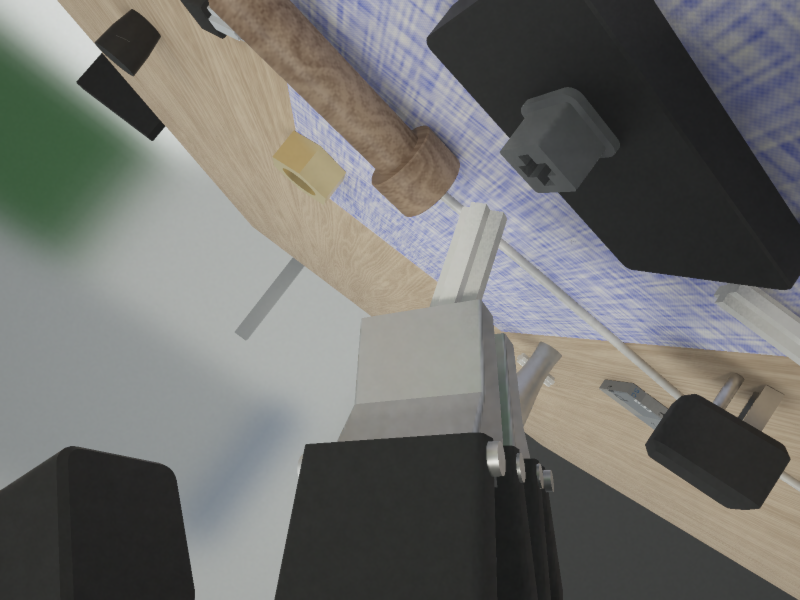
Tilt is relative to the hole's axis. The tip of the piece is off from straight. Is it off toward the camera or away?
away
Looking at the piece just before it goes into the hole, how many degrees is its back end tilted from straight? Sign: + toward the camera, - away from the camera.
+3°
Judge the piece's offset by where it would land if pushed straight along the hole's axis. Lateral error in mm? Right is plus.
-4 mm
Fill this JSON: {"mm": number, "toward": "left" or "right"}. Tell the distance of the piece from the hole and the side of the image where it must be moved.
{"mm": 4, "toward": "right"}
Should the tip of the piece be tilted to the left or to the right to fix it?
The tip should be tilted to the right.
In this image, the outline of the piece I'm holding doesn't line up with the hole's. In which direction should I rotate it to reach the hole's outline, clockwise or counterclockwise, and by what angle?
Counterclockwise, 36°.
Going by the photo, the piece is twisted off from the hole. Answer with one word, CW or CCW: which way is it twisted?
CW
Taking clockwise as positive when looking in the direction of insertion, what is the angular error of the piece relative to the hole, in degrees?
36°
